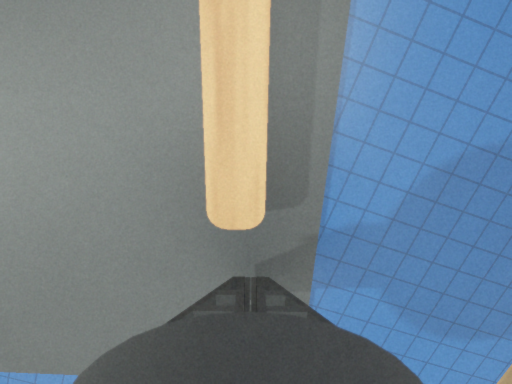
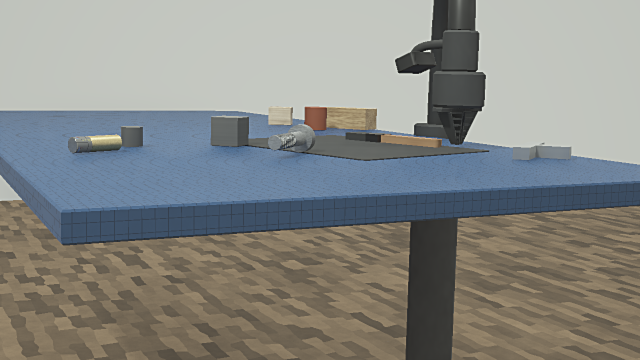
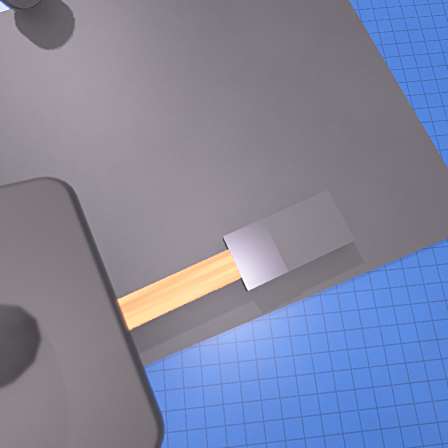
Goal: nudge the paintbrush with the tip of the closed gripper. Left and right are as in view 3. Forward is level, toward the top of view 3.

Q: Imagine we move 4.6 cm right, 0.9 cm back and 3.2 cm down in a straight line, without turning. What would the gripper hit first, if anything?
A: The table
